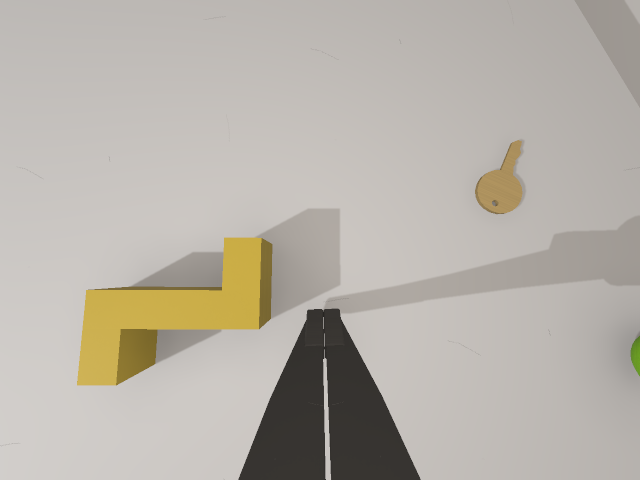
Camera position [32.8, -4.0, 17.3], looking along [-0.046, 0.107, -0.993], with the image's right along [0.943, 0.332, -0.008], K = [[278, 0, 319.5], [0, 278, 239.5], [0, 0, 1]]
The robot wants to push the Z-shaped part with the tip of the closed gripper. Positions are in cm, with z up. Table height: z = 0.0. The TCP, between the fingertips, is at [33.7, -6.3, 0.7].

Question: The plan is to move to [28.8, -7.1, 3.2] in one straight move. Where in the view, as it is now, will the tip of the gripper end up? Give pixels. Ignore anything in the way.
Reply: [226, 304]

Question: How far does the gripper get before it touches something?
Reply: About 2.4 cm
